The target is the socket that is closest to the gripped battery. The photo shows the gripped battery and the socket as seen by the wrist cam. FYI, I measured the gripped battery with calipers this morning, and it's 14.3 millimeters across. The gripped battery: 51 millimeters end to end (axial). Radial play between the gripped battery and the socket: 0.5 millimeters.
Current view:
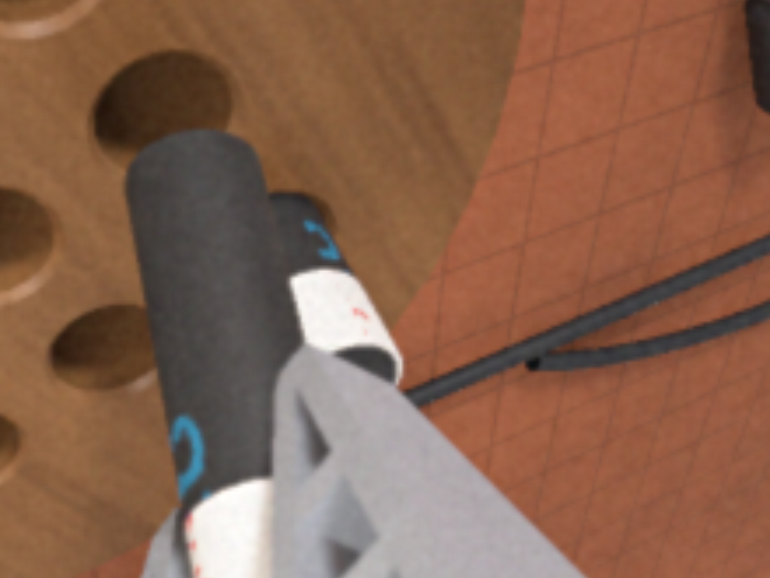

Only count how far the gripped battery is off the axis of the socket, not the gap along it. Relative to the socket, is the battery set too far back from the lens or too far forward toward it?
Too far back from the lens, 1 mm.
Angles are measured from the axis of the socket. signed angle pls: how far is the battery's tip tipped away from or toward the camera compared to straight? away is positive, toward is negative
-8.3°
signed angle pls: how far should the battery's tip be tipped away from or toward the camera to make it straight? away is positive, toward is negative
+8.3°
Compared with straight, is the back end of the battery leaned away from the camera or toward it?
Away from the camera
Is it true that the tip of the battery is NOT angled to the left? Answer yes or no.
yes
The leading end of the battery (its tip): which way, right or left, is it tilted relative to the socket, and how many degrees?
Right, 10.5°
